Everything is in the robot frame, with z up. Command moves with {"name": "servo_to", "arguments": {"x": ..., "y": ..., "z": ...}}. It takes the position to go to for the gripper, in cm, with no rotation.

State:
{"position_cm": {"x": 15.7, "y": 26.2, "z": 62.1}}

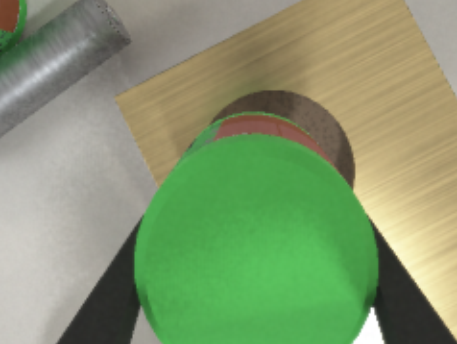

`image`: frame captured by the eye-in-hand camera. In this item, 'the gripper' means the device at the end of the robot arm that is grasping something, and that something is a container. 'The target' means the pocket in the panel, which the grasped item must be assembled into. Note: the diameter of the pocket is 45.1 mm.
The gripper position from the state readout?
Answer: {"x": 15.7, "y": 26.2, "z": 62.1}
